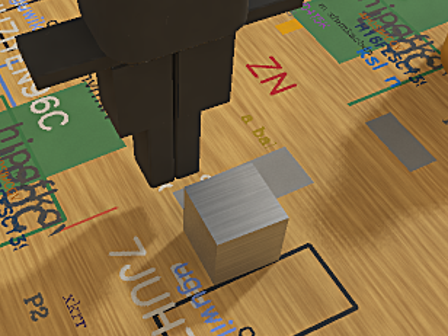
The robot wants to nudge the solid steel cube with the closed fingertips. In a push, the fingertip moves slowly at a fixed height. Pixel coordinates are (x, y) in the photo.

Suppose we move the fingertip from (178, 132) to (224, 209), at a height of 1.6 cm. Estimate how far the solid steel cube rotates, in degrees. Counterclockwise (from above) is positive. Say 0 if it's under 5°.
0
